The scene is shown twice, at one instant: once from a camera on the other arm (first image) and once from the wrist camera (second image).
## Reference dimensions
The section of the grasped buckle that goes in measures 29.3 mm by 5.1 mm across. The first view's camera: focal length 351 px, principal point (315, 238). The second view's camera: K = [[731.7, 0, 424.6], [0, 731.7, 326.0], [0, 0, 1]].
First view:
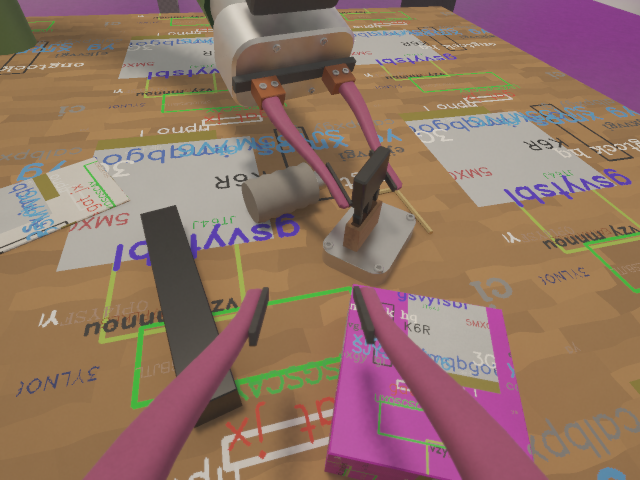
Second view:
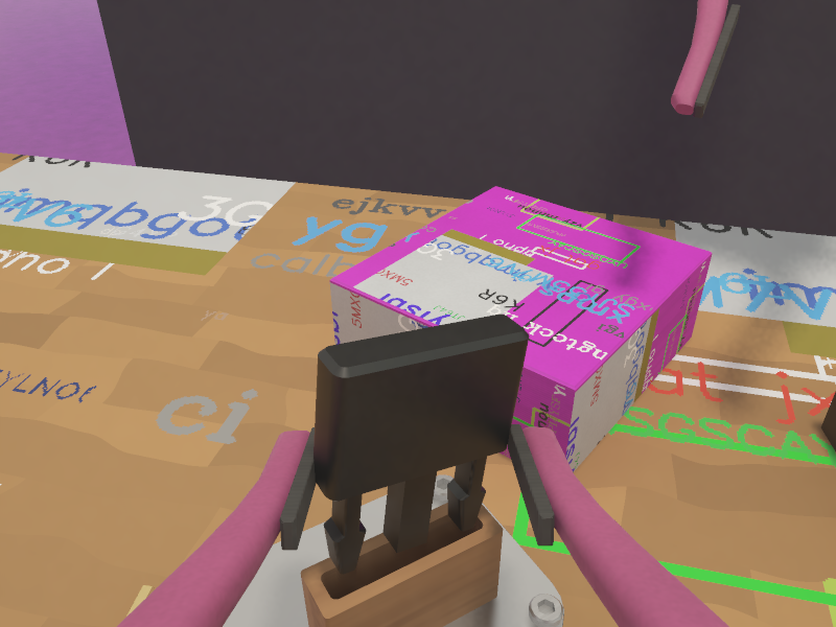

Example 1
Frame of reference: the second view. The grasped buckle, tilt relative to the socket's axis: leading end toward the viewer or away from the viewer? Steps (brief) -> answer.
If it were straight, the grasped buckle would be seen about 39° from end-on
It's seen about 46° from end-on
Its rear end leans 46 - 39 = 7° away from the viewer, so its leading end points toward the viewer
Final answer: toward
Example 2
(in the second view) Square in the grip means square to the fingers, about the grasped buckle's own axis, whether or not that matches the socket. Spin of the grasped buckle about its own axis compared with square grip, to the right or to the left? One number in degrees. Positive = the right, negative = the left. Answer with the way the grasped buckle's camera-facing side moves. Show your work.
Across its leading end, its midline runs from (334, 564) to (467, 518)
Square in the fingers, that would run from (327, 534) to (480, 545)
So it's rolled about 29° to the right
Final answer: 29
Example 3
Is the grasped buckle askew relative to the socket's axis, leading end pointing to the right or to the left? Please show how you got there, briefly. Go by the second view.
Leading end at (404, 540)
30 mm back along its center line: (422, 395)
If it were straight, that would be at (400, 407)
The difference has a component of 22.7 px to the right
At about 6.62 px/mm, that's 22.7 / 6.62 = 3.4 mm
Its rear end leans asin(3.4 / 30) = 7° that way, so its leading end points to the left
Final answer: left
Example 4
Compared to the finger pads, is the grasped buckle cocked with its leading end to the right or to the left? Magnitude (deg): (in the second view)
6° left
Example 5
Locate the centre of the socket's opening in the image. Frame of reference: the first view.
(364, 212)
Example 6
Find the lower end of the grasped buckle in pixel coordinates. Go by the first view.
(365, 209)
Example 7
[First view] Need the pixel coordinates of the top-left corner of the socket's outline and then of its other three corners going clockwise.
(370, 198), (378, 202), (358, 228), (350, 224)
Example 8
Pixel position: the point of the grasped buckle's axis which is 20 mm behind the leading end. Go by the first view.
(368, 188)
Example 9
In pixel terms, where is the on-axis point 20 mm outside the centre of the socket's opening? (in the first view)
(369, 188)
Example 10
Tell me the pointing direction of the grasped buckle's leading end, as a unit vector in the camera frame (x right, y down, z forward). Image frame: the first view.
[0.01, 0.58, 0.81]
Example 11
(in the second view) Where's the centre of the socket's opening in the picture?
(404, 550)
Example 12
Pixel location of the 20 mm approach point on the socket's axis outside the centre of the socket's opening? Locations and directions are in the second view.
(402, 468)
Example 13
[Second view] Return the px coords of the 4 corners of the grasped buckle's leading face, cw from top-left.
(327, 553), (460, 509), (475, 527), (340, 575)
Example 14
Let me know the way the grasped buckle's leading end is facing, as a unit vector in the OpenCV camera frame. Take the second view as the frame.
[-0.11, 0.88, 0.47]
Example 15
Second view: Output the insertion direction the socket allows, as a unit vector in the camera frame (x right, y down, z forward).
[0.00, 0.83, 0.56]
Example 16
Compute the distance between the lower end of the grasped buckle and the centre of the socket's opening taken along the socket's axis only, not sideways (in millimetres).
2.6
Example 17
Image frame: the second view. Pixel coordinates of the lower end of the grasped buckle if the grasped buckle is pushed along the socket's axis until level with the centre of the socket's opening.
(404, 549)
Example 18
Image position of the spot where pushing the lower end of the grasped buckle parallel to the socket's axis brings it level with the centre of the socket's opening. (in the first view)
(364, 212)
